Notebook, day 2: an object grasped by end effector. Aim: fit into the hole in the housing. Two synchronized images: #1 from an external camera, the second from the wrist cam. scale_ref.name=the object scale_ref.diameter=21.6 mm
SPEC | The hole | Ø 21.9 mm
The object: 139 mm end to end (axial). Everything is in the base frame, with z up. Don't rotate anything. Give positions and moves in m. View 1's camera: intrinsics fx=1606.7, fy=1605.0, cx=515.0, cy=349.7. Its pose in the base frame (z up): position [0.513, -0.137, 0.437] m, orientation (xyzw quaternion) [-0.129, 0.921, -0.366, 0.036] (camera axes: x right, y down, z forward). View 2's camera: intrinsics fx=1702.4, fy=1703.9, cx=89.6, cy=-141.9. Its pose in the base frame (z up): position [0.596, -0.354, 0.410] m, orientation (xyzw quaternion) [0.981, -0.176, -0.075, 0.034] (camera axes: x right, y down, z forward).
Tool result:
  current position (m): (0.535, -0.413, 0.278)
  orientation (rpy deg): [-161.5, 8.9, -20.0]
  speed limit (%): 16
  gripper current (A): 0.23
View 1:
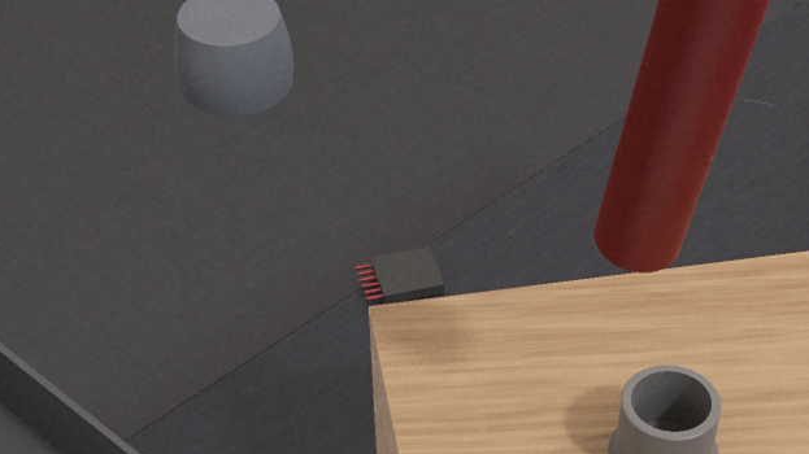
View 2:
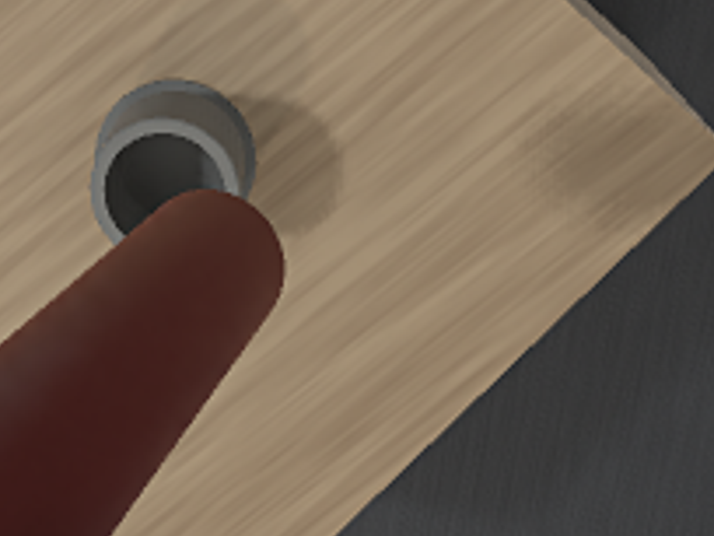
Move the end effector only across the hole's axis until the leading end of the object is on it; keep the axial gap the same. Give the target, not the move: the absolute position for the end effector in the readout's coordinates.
(0.521, -0.415, 0.278)

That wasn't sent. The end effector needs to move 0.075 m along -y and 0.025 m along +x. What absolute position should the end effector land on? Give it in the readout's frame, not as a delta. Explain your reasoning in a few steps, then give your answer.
Now at (0.535, -0.413, 0.278)
Move by (0.025, -0.075, 0.000)
x: 0.535 + 0.025 = 0.560
y: -0.413 - 0.075 = -0.488
z: 0.278 + 0.000 = 0.278
=> (0.560, -0.488, 0.278)
